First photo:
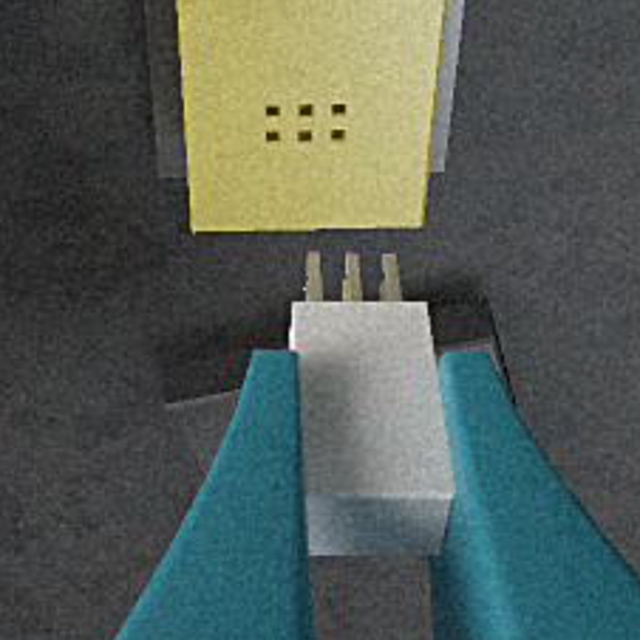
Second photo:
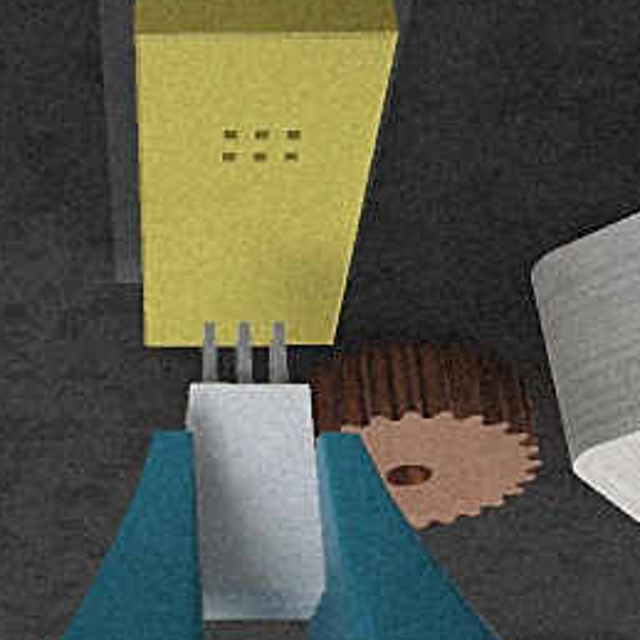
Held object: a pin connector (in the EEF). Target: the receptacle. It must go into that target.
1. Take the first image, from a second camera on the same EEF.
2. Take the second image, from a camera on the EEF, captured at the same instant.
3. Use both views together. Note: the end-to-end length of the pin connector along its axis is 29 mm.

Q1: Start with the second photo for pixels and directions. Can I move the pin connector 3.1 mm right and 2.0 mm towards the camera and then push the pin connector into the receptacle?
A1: Not yet. Swing the pin connector's rear end 3 degrees towards the camera, pivoting on its tip. Turn it 2 degrees counterclockwise, as seen from its rear end. Then make that move, and guide it straight in.
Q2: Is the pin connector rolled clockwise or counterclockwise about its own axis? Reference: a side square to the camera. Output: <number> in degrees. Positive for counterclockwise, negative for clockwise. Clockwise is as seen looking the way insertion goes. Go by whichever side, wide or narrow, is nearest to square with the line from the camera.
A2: -7
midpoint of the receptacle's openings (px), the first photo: [306, 124]
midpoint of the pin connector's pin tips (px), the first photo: [349, 271]
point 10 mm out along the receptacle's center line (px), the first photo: [310, 187]
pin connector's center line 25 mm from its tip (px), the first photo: [370, 486]
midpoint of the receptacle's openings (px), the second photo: [260, 147]
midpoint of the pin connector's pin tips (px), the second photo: [242, 334]
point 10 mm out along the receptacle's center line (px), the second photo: [264, 215]
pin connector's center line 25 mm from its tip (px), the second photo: [253, 565]
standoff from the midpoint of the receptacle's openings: 23.9 mm
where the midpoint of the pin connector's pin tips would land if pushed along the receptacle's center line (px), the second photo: [233, 161]
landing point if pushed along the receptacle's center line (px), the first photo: [333, 107]
